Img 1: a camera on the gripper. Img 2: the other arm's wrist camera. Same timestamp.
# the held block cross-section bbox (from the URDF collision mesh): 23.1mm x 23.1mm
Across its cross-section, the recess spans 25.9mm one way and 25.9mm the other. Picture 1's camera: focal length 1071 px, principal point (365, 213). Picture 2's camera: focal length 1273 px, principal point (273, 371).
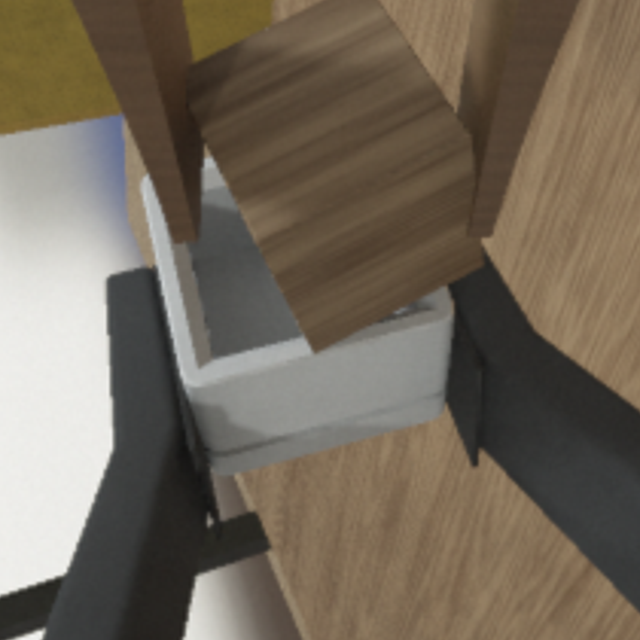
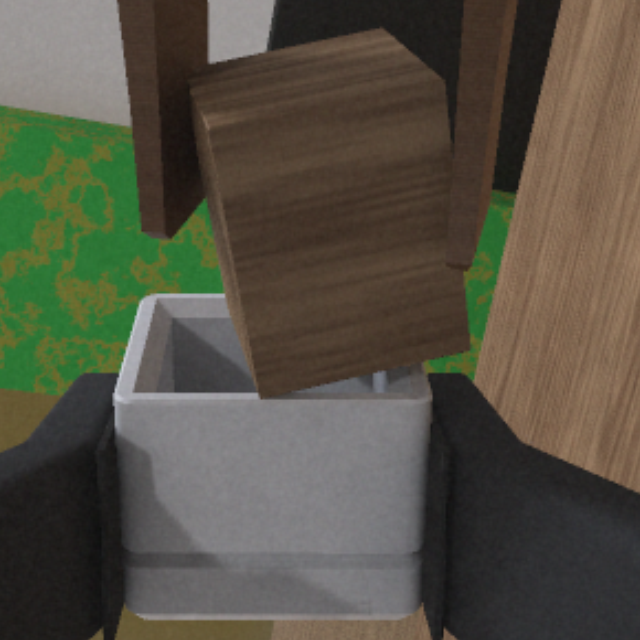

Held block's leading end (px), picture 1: (357, 236)
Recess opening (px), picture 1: (290, 241)
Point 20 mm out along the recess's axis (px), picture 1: (278, 139)
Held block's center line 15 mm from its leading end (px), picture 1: (337, 176)
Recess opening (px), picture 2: (273, 341)
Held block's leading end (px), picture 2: (342, 329)
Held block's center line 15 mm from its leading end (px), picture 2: (323, 207)
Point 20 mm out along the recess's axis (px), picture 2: (273, 173)
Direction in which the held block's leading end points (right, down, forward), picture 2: [0.16, 0.86, 0.48]
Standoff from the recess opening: 2.9 mm
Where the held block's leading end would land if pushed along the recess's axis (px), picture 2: (341, 353)
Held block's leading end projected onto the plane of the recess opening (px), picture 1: (357, 249)
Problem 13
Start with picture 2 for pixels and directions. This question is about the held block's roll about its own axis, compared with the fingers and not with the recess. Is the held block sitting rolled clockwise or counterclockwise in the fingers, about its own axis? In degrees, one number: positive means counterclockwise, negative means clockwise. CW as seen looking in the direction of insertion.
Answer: 25
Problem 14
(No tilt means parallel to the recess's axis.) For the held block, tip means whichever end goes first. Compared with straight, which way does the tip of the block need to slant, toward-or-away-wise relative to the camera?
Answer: Toward the camera
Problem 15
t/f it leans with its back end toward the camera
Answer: true
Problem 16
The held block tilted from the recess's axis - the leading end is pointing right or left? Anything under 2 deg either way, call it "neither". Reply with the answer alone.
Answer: Right
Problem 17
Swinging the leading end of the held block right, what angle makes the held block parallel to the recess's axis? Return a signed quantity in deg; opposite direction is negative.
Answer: -9
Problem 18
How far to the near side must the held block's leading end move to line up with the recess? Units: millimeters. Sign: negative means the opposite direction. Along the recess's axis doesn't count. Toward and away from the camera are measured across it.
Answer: -3.5
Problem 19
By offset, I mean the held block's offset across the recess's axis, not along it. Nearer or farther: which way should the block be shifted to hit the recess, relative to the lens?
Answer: Farther
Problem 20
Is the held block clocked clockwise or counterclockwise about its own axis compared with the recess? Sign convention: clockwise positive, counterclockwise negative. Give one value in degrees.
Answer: -10
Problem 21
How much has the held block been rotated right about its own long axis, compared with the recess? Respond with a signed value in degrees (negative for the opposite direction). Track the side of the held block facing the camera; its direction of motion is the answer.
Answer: 10
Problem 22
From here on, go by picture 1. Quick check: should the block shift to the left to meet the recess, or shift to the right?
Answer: It should shift to the left.
